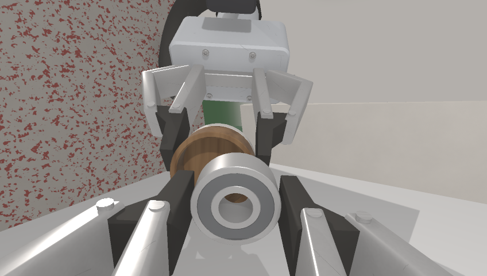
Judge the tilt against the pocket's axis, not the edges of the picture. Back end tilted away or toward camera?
away
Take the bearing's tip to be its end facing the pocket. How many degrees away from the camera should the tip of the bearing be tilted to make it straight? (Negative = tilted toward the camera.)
4°
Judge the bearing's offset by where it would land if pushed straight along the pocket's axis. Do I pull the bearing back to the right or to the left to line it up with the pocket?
left
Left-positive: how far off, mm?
-13 mm
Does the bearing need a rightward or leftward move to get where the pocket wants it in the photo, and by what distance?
Leftward, 13 mm
